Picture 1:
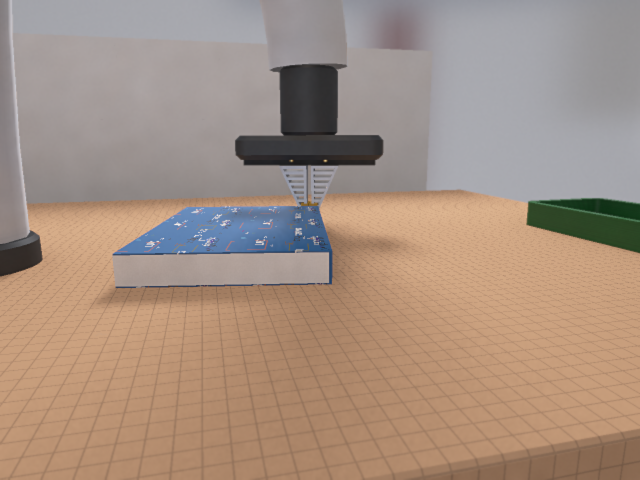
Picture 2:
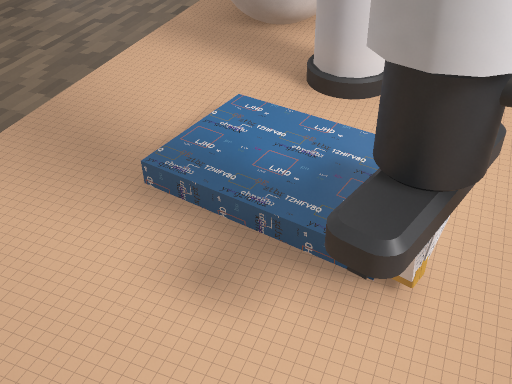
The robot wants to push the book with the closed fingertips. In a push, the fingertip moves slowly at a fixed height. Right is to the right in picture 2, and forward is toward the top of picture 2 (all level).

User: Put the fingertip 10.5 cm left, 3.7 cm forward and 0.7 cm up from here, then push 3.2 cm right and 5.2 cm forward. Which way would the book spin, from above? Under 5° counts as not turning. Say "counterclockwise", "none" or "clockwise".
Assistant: none
